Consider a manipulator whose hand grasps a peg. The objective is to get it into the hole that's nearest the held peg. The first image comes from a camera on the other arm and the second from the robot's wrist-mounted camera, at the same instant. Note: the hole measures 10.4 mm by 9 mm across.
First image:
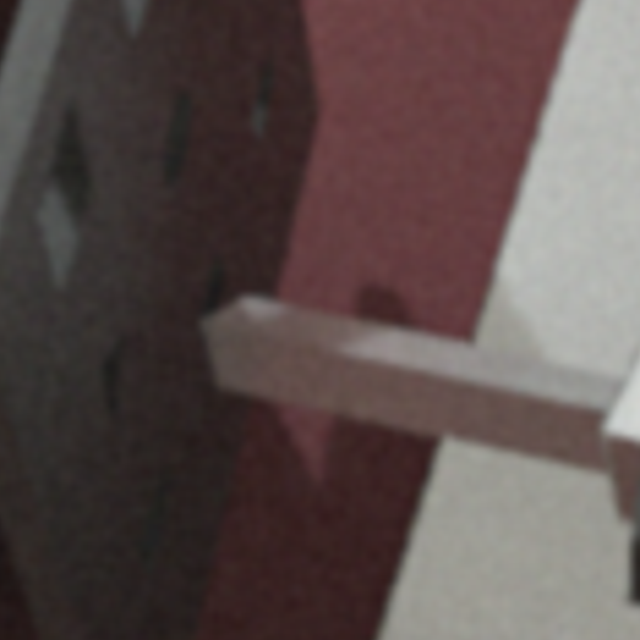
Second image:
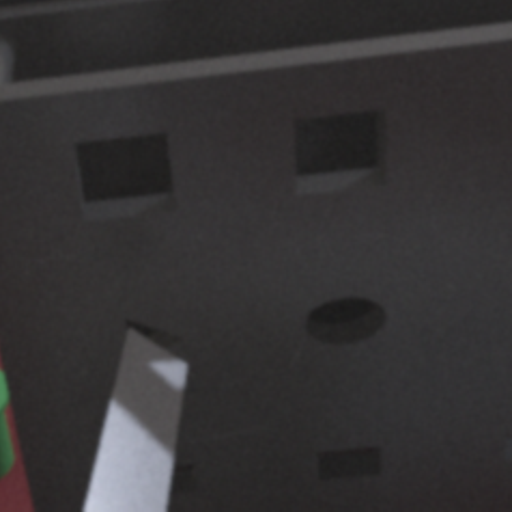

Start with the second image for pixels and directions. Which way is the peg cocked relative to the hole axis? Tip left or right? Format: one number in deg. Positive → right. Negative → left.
+11

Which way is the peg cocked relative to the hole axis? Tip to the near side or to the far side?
far side

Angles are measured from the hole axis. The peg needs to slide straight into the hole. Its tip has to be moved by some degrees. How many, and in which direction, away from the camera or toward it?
6 degrees, toward the camera.

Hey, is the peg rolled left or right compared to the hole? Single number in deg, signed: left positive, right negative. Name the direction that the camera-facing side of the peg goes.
-8

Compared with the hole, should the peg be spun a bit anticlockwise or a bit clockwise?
anticlockwise

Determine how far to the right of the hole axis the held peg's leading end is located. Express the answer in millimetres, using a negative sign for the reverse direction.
-0.1

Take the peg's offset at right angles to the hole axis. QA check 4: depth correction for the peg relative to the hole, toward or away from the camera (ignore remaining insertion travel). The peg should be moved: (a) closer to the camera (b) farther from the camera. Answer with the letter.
b

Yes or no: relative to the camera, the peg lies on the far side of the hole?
No
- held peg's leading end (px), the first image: [217, 334]
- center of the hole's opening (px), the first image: [113, 372]
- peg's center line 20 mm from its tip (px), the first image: [388, 371]
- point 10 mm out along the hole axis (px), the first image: [202, 382]
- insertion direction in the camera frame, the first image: [-0.99, -0.09, 0.14]
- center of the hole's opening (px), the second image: [147, 341]
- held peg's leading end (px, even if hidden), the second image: [148, 356]
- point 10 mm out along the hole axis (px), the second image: [151, 388]
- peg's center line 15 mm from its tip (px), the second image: [132, 430]
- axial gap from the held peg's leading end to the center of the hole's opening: 12.9 mm
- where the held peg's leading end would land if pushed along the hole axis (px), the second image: [142, 296]
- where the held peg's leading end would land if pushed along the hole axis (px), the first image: [100, 321]

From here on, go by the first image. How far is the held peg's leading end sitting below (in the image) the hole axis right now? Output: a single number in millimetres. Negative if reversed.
-5.3

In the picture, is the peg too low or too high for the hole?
It's too high in the picture.

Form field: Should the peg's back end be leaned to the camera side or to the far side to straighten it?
The back end should be leaned 12° to the far side.

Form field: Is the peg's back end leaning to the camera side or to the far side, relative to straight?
The back end leans 12° to the camera side.

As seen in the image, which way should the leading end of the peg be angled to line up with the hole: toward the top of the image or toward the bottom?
bottom

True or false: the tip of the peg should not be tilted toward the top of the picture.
True
